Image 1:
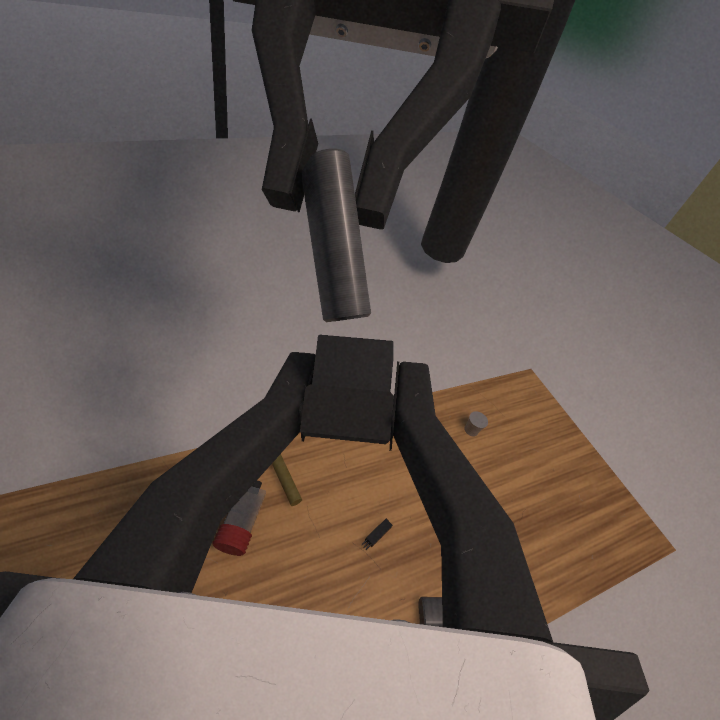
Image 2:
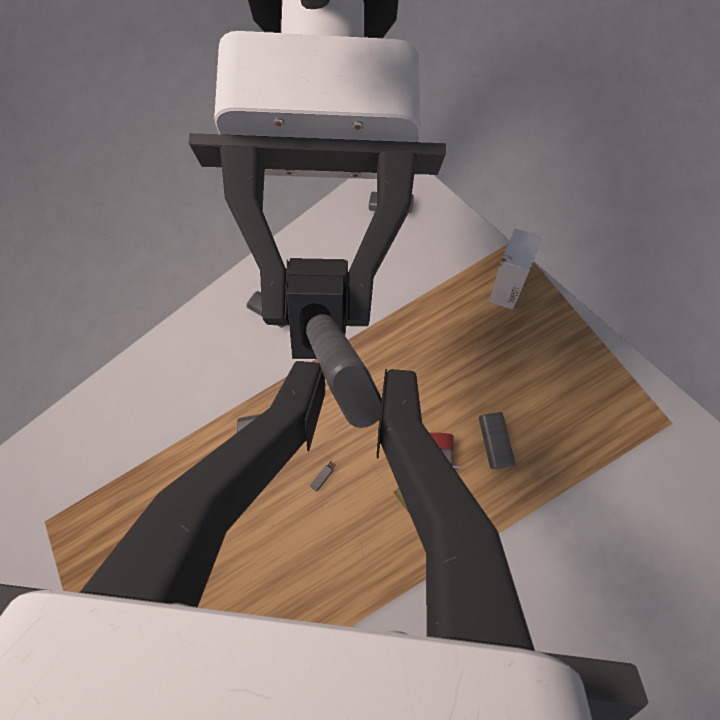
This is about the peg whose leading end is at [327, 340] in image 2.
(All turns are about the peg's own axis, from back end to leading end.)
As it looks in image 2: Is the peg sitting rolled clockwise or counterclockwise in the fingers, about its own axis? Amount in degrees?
27° counterclockwise
